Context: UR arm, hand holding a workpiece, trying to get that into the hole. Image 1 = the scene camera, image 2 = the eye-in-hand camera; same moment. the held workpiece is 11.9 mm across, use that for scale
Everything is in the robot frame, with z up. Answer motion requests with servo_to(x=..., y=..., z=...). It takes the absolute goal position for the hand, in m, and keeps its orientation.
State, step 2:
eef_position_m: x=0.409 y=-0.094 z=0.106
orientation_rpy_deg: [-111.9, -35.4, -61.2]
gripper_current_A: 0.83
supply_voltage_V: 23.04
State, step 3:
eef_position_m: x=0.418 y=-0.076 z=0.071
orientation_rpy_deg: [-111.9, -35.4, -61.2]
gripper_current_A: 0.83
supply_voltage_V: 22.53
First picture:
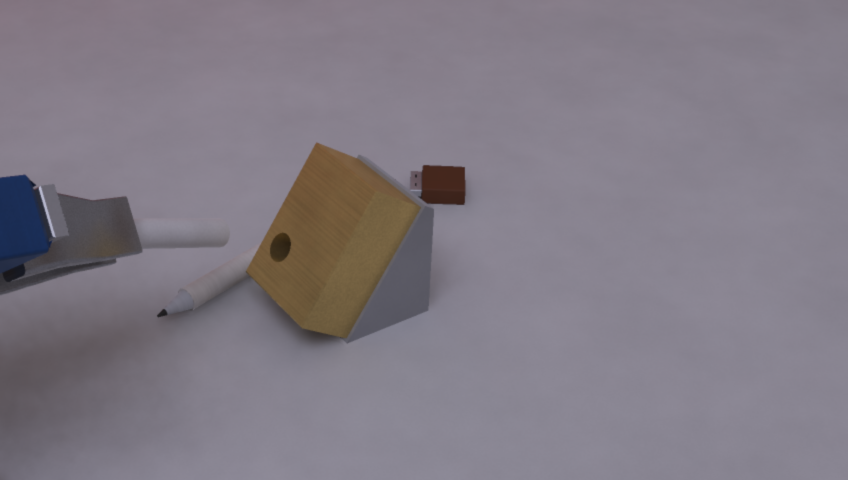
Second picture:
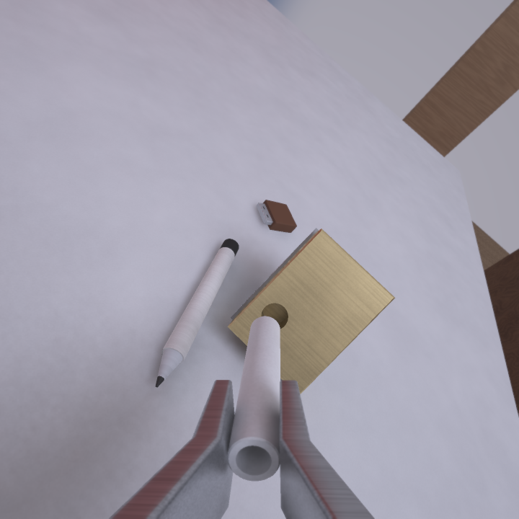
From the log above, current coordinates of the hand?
x=0.418 y=-0.076 z=0.071

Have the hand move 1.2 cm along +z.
servo_to(x=0.418, y=-0.076, z=0.083)

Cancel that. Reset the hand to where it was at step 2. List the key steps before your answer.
Now at x=0.418 y=-0.076 z=0.071
Move by x=-0.009 y=-0.018 z=0.035
x: 0.418 - 0.009 = 0.409
y: -0.076 - 0.018 = -0.094
z: 0.071 + 0.035 = 0.106
Answer: servo_to(x=0.409, y=-0.094, z=0.106)

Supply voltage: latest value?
22.53 V
